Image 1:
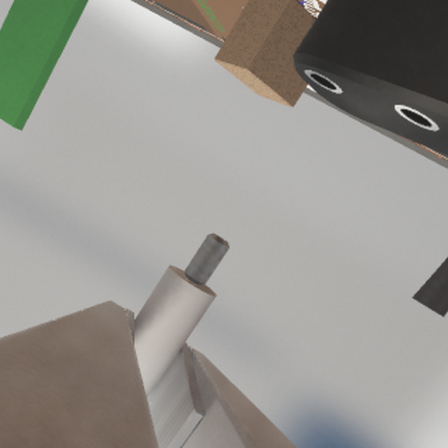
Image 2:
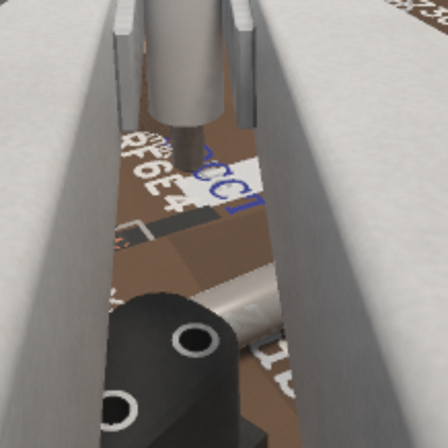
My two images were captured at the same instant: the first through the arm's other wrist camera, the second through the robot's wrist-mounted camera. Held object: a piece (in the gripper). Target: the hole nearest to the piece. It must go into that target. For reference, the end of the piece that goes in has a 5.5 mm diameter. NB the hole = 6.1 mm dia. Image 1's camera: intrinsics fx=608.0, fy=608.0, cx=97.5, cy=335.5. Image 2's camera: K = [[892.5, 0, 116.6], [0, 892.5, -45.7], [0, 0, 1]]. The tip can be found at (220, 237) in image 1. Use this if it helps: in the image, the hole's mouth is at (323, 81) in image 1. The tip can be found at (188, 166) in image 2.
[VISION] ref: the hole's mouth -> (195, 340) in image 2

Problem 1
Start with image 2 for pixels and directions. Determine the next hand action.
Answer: It's lined up and straight, so push it straight in.
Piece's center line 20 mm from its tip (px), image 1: (170, 314)
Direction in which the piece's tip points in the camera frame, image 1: [0.50, -0.81, -0.30]
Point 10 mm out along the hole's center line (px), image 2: (193, 294)
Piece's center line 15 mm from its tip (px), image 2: (185, 86)
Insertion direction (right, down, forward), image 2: [0.06, 0.95, 0.31]
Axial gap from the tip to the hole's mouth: 36 mm
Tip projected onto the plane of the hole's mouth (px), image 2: (195, 340)
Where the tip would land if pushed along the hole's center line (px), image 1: (323, 81)
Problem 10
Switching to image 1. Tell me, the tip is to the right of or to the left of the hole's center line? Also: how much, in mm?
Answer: 0 mm
